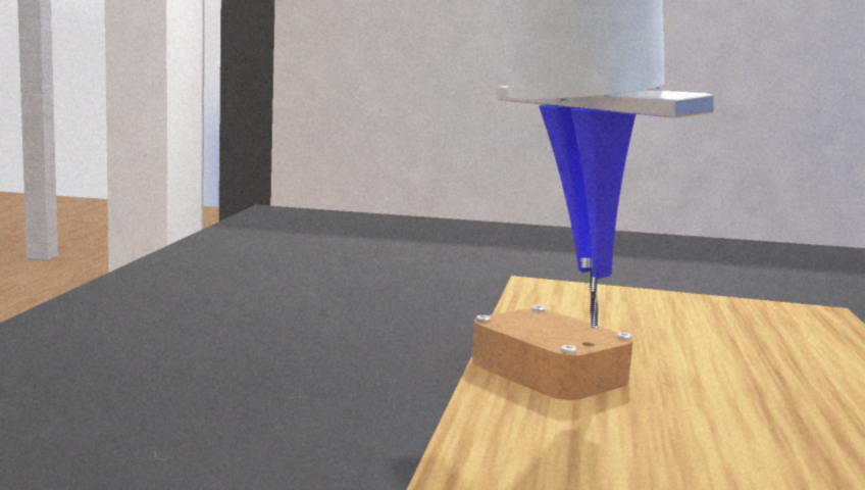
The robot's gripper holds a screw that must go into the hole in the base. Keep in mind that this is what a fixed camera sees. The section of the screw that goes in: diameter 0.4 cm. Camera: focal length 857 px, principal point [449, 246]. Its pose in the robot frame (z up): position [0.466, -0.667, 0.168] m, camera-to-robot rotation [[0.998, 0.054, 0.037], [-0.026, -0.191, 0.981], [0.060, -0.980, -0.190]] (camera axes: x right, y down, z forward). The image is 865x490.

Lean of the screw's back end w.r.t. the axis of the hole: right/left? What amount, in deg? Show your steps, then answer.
Leading end at [594, 327]
10 mm back along its center line: [593, 302]
If it were straight, that would be at [596, 303]
The difference has a component of 2.8 px left
At about 2.53 px/mm, that's 2.8 / 2.53 = 1.1 mm
Its back end leans asin(1.1 / 10) = 6° that way, so its leading end points right
So: Left, 6°

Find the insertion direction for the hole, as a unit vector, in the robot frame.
[0.00, 0.00, -1.00]

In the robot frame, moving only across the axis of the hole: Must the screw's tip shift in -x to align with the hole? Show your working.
Move right ≈ -1.7 mm, along [0.98, -0.21, 0.00]
Move away from the camera ≈ 2.2 mm, along [0.21, 0.98, 0.00]
x: -1.7 × 0.98 + 2.2 × 0.21 = -1.2 mm
So: Yes

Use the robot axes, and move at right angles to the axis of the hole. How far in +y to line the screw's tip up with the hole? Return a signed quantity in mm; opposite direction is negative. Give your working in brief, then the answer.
Move right ≈ -1.7 mm, along [0.98, -0.21, 0.00]
Move away from the camera ≈ 2.2 mm, along [0.21, 0.98, 0.00]
y: -1.7 × -0.21 + 2.2 × 0.98 = 2.5 mm
So: 2.5

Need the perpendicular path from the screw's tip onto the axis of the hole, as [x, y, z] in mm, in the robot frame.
[-1.2, 2.5, 0.0]

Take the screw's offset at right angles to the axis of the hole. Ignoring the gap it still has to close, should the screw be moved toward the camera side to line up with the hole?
No

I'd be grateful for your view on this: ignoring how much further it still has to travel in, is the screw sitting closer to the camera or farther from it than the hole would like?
closer

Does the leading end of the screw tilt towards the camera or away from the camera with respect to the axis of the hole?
Towards

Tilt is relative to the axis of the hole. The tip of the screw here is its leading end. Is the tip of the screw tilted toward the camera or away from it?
toward

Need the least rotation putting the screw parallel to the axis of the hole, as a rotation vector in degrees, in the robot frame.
[12, 4, 0]

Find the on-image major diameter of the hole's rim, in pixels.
14 px

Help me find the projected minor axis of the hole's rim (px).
4 px

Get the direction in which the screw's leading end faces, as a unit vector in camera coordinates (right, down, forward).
[0.02, 1.00, -0.02]

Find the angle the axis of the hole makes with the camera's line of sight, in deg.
73°

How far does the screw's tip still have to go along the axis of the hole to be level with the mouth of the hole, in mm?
7.8 mm

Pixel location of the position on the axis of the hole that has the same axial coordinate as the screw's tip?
[590, 325]

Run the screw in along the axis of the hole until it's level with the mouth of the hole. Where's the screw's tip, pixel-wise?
[592, 346]
